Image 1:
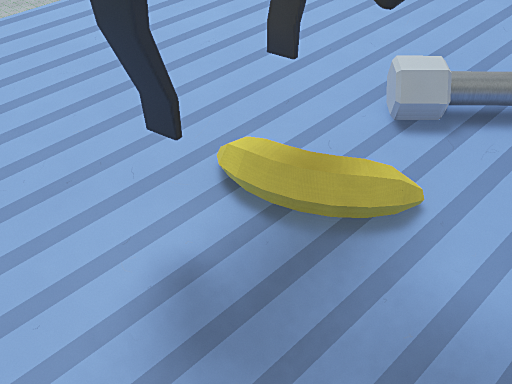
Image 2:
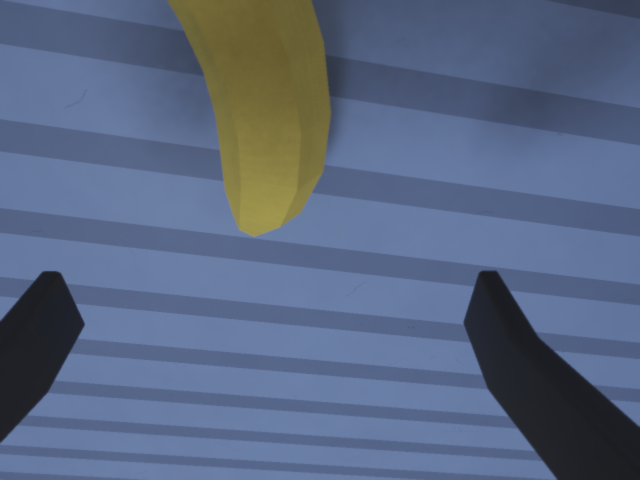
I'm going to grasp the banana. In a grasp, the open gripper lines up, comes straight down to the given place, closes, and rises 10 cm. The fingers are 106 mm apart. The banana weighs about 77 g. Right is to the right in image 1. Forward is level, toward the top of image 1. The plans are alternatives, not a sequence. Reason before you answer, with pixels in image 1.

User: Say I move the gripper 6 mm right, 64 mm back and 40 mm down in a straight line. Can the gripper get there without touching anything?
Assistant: Path of the gripper's tip: (229, 89) to (239, 216)
Height above the table: 62 mm to 21 mm
After 62 mm, a finger hits the banana at (304, 151).
Answer: No.

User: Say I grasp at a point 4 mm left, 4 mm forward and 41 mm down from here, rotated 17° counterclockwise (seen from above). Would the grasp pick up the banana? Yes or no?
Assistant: Open fingertips: (192, 198) and (252, 106)
Their height above the table: 21 mm
Way in: clear.
The fingers overlap it by 7 mm from their tips.
They meet a corner or a slope.
That's too steep for friction to hold.
Answer: No

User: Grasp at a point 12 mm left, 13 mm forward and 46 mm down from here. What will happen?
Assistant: Open fingertips: (156, 188) and (260, 111)
Their height above the table: 15 mm
Way in: clear.
The fingers overlap it by 5 mm from their tips.
They meet a corner or a slope.
That's too steep for friction to hold.
Answer: It slips out as the fingers close.

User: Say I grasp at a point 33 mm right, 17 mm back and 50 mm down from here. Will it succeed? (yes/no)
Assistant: Open fingertips: (235, 227) and (331, 138)
Their height above the table: 12 mm
Way in: clear.
The fingers overlap it by 19 mm from their tips.
Width at the pads: 36 mm
Once gripped, the pads press on it head-on.
Weight: about 77 g
Center of mass: (308, 178), 14 mm horizontally from the middle of where it's gripped
The pads can hold that.
Answer: yes

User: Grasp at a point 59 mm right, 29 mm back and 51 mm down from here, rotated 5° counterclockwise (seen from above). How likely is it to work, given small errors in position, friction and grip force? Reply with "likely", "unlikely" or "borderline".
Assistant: Open fingertips: (291, 246) and (367, 147)
Their height above the table: 11 mm
Way in: clear.
The fingers overlap it by 19 mm from their tips.
Width at the pads: 42 mm
Once gripped, the pads press on it head-on.
Weight: about 77 g
Center of mass: (308, 178), 18 mm horizontally from the middle of where it's gripped
The pads can hold that.
Answer: likely

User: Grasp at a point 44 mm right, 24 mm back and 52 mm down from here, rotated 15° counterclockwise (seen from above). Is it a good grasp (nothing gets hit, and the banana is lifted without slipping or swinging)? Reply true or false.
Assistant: Open fingertips: (277, 246) and (328, 142)
Their height above the table: 10 mm
Way in: clear.
The fingers overlap it by 21 mm from their tips.
Width at the pads: 36 mm
Once gripped, the pads press on it head-on.
Weight: about 77 g
Center of mass: (308, 178), 5 mm horizontally from the middle of where it's gripped
The pads can hold that.
Answer: true
